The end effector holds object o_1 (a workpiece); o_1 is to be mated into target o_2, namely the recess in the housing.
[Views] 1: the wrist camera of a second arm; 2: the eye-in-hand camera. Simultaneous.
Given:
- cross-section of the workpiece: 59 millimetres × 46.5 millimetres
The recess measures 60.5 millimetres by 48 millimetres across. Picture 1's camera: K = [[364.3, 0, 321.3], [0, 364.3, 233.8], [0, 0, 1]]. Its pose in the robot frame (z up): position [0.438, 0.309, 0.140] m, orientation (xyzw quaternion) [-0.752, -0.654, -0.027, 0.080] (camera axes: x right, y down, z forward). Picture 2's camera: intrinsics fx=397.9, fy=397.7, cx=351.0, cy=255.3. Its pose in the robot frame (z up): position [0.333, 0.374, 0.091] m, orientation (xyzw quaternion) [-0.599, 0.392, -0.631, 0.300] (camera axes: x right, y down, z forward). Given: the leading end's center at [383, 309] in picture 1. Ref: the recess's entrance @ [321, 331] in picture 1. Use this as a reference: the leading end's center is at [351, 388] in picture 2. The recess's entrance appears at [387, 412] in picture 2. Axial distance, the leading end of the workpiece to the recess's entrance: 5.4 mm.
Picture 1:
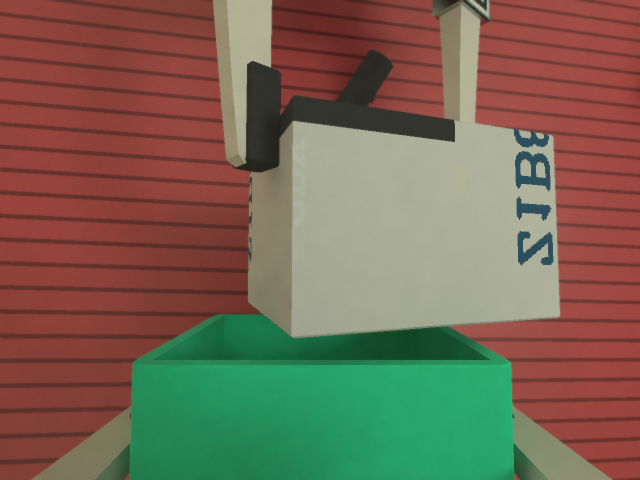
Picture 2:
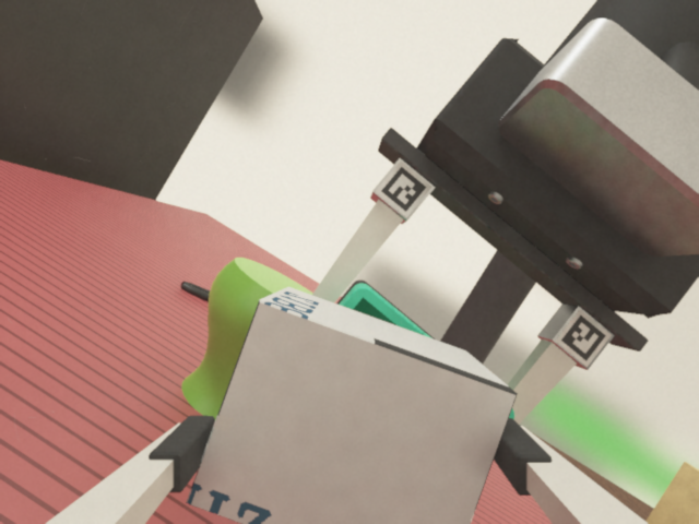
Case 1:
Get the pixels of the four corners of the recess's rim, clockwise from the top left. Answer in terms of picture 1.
[152, 359], [224, 315], [419, 315], [490, 359]
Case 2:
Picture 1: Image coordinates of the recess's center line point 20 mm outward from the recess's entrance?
[321, 249]
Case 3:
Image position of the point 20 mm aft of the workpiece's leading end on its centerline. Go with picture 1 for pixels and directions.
[382, 228]
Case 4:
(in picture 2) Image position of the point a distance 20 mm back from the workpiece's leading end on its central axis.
[351, 413]
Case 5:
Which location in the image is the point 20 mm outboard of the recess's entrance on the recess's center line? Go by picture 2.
[393, 440]
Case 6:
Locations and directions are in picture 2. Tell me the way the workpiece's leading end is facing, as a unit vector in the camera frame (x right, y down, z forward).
[0.00, 0.00, 1.00]
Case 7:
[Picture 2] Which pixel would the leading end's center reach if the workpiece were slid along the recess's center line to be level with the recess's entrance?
[351, 382]
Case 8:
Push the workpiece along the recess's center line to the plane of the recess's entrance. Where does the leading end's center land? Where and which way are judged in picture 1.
[383, 331]
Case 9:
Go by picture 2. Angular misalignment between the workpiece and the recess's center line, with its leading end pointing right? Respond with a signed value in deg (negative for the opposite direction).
0.2
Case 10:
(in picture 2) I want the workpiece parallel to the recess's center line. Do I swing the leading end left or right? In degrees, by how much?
0.2° left
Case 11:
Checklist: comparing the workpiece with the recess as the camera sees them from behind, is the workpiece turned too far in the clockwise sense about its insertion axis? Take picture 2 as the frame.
No
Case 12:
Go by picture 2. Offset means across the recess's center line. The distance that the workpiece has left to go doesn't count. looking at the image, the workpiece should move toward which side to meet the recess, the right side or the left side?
the right side
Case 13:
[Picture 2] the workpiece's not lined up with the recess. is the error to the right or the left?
to the left
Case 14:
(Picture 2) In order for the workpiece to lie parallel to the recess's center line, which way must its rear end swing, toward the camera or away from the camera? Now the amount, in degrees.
0.1° toward
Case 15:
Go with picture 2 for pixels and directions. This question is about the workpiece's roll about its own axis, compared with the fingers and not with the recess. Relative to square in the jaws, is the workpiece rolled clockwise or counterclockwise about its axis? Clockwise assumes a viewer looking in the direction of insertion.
clockwise
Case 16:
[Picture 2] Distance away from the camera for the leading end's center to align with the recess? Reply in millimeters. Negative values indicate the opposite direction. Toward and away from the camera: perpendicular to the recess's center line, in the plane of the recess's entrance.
11
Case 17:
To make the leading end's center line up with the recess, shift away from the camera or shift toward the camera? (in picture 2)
away
